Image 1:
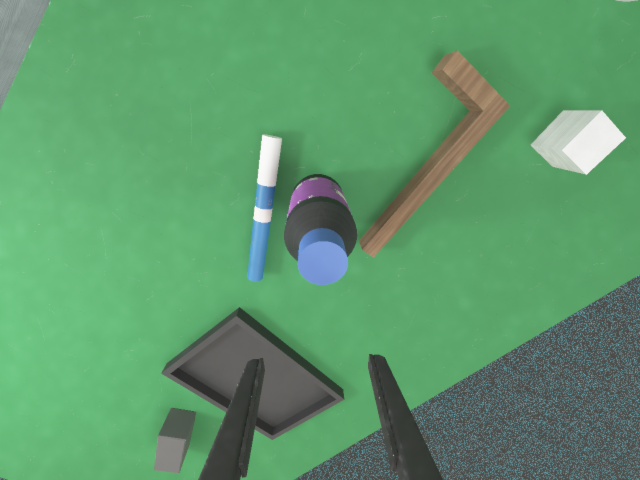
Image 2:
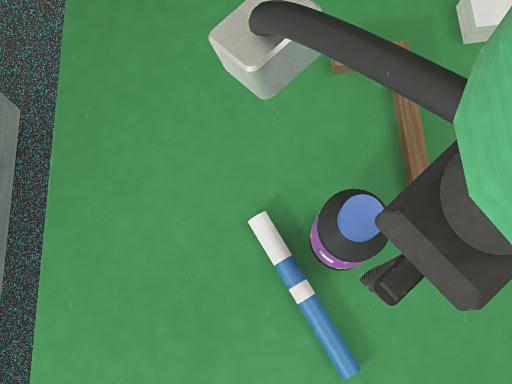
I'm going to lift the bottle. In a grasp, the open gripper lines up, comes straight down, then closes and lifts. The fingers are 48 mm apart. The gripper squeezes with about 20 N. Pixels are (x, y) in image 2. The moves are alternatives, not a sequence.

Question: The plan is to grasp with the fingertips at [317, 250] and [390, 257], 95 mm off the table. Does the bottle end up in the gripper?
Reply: No.

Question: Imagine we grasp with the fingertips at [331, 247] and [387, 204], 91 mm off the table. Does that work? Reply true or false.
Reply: true

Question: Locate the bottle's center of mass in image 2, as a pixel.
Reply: [348, 230]
